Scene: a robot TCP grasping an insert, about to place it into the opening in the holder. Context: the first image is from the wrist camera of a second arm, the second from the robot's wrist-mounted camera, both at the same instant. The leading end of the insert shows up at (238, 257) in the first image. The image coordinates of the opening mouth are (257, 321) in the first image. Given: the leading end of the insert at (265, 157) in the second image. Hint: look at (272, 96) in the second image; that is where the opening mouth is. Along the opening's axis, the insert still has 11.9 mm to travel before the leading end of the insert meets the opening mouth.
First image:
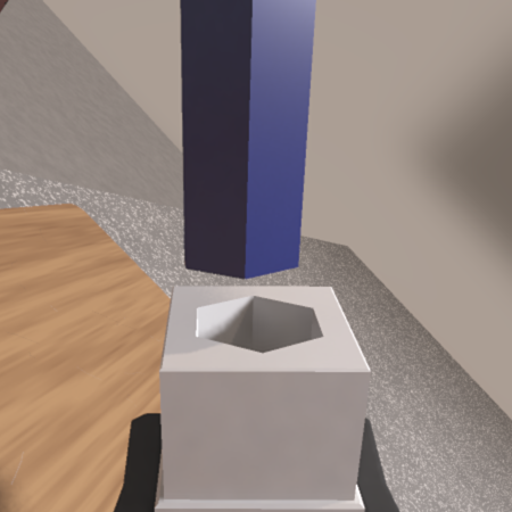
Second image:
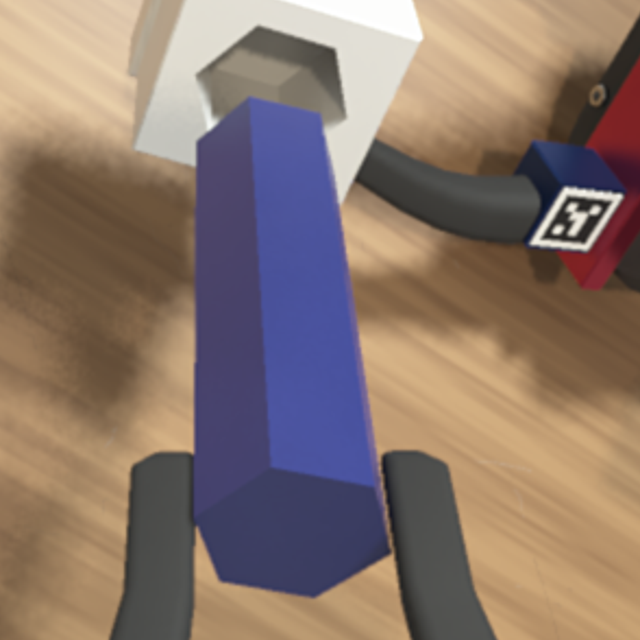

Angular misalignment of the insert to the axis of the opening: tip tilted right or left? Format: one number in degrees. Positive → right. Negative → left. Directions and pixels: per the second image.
0
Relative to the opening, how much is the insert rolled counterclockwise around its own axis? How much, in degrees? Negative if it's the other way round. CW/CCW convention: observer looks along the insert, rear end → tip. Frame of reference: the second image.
3
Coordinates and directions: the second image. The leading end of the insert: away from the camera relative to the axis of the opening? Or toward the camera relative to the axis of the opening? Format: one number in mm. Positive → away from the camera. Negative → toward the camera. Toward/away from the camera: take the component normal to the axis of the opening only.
3.2
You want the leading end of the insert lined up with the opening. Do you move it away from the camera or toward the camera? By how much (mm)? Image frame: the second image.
Toward, 3.2 mm
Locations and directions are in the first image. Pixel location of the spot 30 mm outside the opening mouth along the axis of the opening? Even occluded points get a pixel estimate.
(264, 149)
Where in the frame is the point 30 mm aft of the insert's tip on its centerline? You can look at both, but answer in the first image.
(243, 67)
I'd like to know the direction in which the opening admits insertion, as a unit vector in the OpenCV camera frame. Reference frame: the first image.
[0.00, 0.90, 0.44]
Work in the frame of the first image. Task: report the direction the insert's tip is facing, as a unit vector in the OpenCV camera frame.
[0.00, 0.90, 0.44]
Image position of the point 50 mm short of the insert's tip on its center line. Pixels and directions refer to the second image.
(283, 393)
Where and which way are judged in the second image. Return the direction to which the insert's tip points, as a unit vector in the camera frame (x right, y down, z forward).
[0.01, -0.62, 0.78]
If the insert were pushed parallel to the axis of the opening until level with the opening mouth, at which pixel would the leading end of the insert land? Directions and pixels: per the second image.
(262, 115)
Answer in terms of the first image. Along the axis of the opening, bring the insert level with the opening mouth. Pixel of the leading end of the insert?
(237, 320)
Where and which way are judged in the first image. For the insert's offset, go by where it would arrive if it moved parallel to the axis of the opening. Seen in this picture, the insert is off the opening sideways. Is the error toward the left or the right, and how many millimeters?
Toward the left, 3.6 mm
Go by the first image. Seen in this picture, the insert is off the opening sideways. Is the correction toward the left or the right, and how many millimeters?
Toward the right, 3.6 mm
